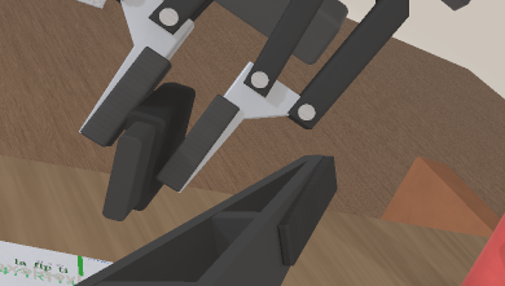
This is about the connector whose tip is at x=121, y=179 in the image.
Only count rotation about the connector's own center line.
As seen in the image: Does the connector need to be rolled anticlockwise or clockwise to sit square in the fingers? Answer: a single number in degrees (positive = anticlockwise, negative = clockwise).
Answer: -19
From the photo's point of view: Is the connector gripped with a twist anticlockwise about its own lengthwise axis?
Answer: yes
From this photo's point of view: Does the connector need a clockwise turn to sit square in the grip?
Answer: yes
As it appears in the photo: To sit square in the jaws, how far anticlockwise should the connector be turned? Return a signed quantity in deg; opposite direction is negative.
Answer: -19
